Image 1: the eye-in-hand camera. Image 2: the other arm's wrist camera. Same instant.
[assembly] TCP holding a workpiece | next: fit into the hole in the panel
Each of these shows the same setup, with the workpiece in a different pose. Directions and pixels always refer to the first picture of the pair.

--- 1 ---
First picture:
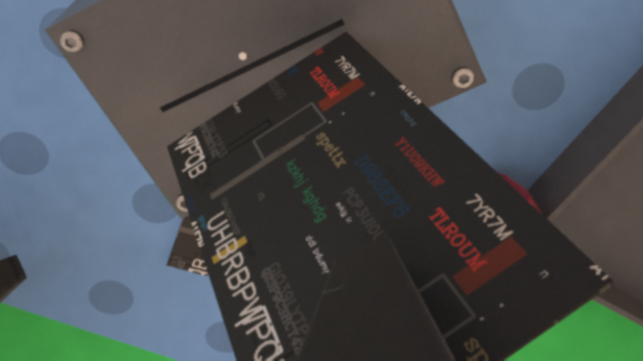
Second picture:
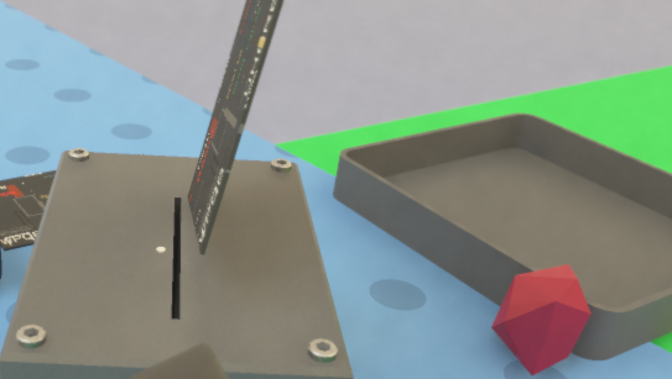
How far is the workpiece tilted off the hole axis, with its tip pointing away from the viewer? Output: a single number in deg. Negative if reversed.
-3.1

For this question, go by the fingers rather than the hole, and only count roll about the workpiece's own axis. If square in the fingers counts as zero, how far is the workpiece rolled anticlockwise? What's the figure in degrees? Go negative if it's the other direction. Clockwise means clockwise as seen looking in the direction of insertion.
1.8
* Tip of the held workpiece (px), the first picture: (257, 89)
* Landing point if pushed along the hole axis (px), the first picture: (258, 77)
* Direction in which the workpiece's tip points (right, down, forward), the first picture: [-0.34, -0.44, 0.83]

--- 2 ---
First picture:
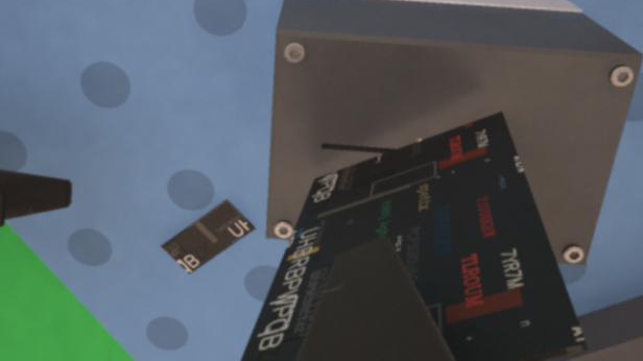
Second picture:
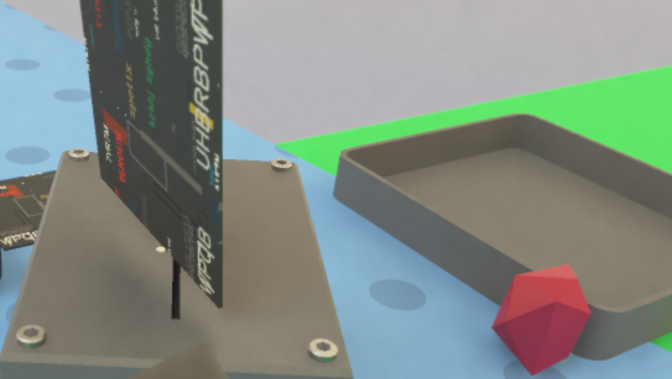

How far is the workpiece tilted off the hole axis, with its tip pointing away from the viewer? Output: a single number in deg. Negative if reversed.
8.1

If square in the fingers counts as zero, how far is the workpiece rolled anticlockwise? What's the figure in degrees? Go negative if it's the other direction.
1.0
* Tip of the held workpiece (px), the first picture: (404, 147)
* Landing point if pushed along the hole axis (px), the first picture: (401, 136)
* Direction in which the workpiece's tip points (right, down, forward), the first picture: [0.22, -0.25, 0.94]

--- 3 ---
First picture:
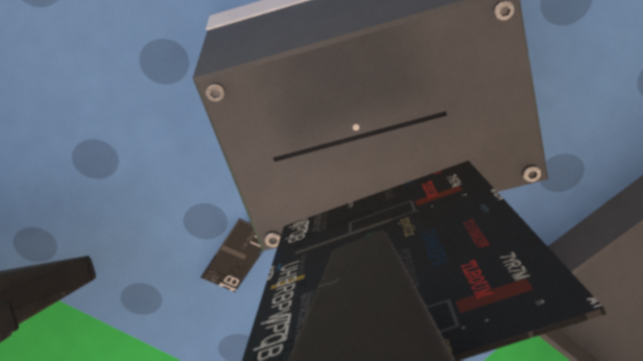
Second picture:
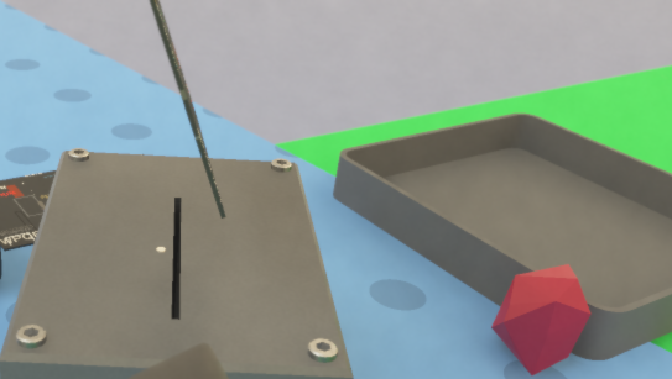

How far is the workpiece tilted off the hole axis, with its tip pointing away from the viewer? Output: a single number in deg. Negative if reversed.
20.8

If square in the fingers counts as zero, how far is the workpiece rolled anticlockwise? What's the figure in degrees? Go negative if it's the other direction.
-5.6
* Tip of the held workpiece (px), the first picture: (374, 195)
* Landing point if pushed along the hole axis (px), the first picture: (363, 151)
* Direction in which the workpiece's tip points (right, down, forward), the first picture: [0.10, -0.06, 0.99]

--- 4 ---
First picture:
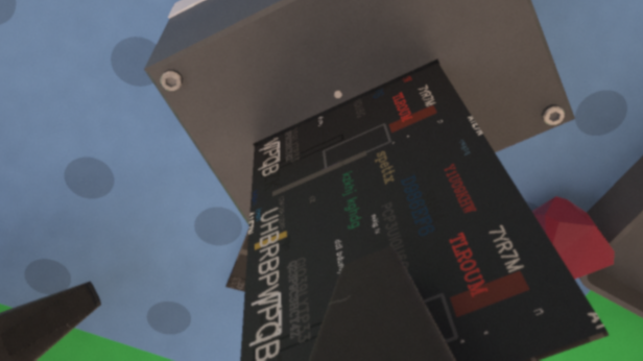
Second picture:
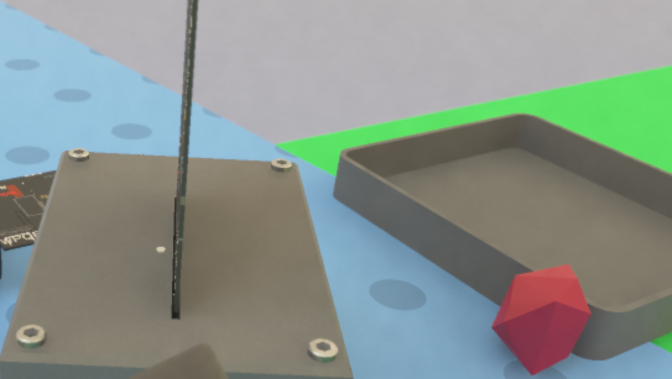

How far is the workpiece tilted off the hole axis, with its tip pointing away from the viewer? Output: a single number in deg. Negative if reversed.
0.0

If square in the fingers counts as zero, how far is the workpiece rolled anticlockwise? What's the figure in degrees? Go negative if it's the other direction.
0.0
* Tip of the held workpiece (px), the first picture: (344, 107)
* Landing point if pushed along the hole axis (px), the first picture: (343, 104)
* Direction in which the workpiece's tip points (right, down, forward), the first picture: [-0.01, -0.39, 0.92]

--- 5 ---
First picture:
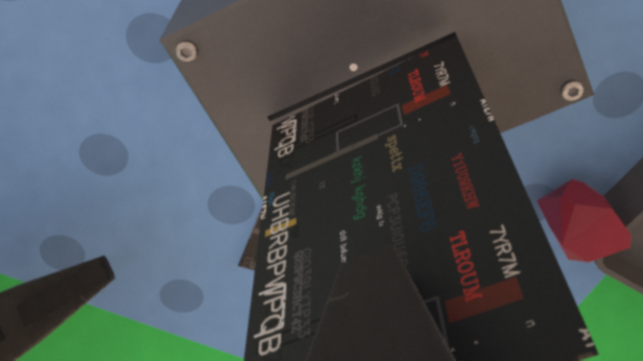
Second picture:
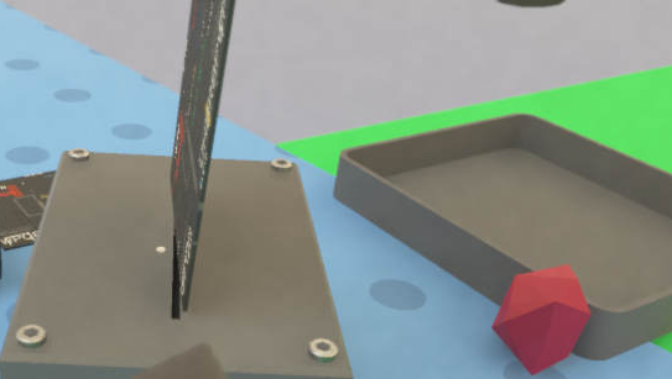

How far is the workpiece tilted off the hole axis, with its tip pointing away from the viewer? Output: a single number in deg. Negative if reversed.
-4.4

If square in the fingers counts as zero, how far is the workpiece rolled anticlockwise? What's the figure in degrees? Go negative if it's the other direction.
4.0
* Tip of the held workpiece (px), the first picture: (360, 83)
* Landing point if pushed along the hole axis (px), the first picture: (359, 77)
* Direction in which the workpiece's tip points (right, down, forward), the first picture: [0.05, -0.48, 0.87]

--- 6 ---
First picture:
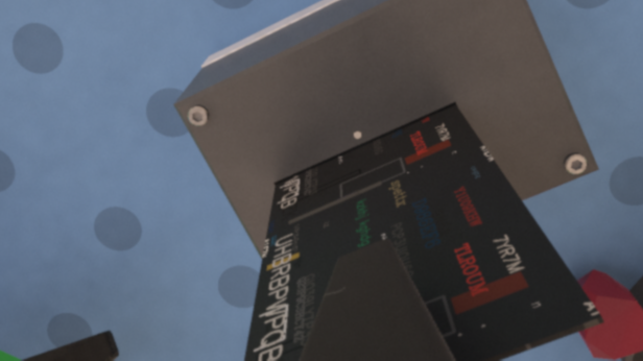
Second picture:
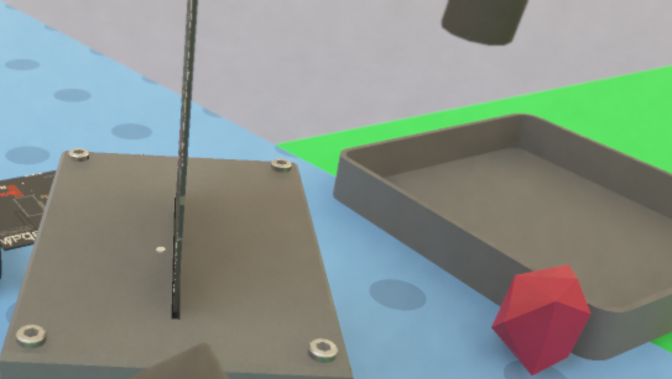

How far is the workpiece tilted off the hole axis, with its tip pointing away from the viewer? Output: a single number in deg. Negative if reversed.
0.0

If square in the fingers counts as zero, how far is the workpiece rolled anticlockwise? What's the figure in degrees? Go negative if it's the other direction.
0.0
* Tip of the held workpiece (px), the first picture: (363, 147)
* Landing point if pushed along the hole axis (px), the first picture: (363, 145)
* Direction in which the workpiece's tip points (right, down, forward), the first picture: [0.06, -0.24, 0.97]
